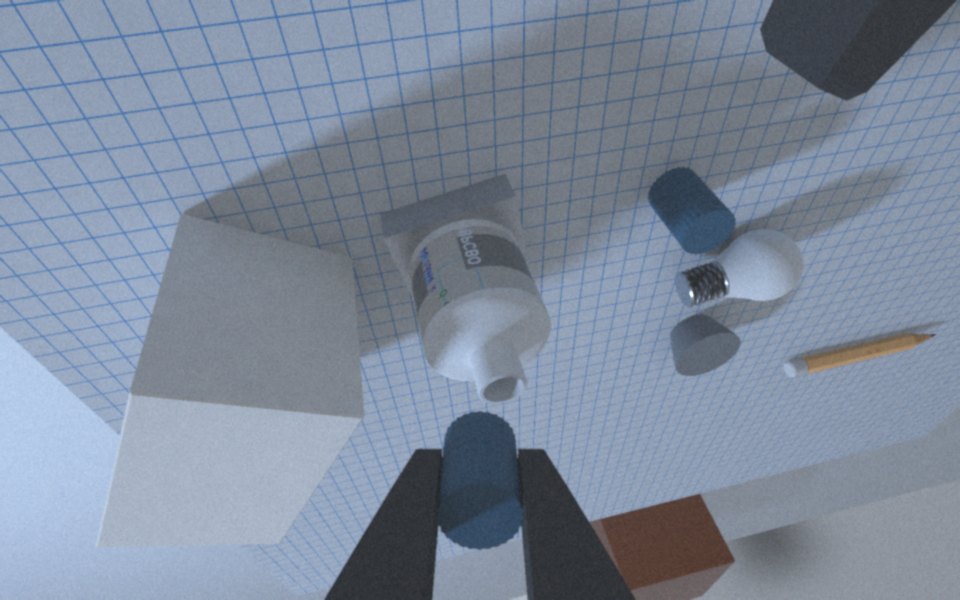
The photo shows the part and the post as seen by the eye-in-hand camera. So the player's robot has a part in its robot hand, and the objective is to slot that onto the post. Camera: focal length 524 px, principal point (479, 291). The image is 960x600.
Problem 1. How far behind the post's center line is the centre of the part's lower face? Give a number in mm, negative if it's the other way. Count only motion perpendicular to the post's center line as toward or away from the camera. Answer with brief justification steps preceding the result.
Leading end at (479, 441), post at (503, 389)
Gap along the axis ≈ 12.1 mm
Pushed straight on, it lands at (471, 405)
Its miss has a component of 6.4 px away from the viewer
Scale that way ≈ 1.8 px/mm
Offset = 6.4 / 1.8 = 3.6 mm
Answer: +3.6
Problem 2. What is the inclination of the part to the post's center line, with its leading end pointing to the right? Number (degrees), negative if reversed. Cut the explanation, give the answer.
+8
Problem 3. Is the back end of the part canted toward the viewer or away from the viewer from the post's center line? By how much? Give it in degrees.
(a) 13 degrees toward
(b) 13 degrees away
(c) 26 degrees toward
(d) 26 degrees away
c
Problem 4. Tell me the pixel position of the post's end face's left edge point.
(479, 396)
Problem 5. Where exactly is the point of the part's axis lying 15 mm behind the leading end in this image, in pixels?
(479, 478)
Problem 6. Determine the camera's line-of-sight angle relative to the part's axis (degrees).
38
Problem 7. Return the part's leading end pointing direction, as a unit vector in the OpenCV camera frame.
[0.00, -0.37, 0.93]
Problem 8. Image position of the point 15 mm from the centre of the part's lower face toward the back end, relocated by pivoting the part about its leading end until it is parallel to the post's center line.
(492, 491)
